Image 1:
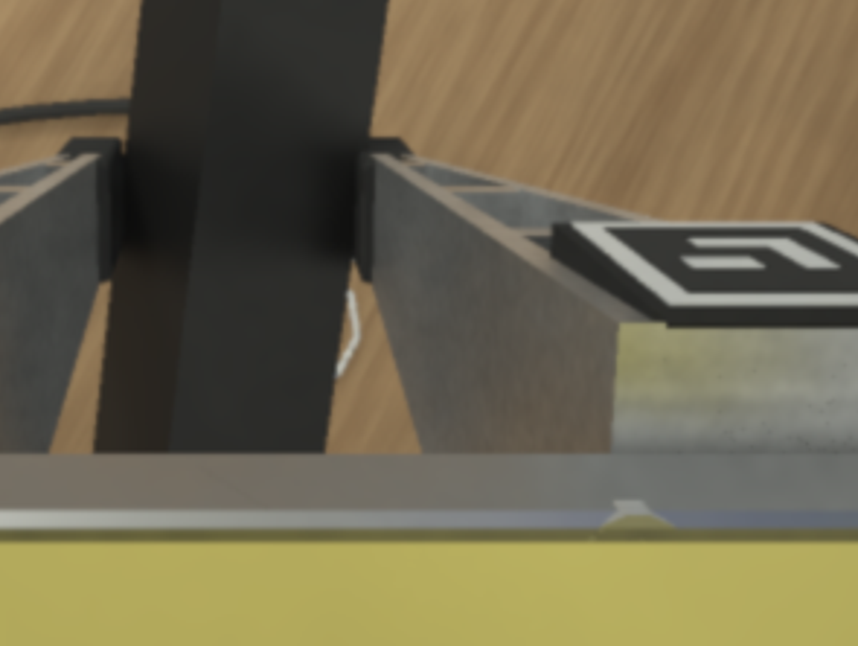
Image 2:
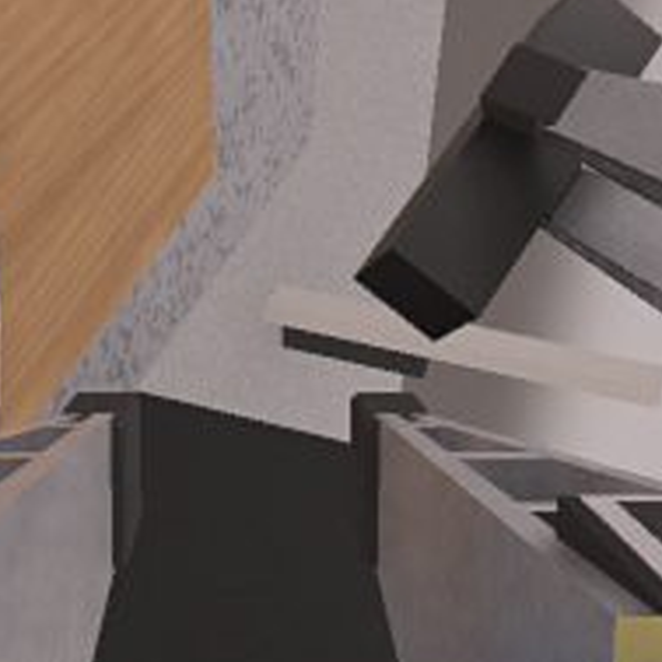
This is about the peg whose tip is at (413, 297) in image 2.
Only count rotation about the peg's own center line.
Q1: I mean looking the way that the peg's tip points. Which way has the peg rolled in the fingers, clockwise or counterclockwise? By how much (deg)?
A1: counterclockwise, 28.0 deg
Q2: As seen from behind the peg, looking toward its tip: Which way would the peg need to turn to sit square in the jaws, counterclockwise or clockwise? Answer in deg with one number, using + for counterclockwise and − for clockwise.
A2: -28.0
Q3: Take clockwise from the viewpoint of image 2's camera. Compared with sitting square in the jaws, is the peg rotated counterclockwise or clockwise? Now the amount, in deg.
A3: clockwise, 28.0 deg
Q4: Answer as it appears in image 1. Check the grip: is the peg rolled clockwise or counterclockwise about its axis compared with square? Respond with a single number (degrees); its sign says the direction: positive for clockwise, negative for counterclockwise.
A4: -28.0
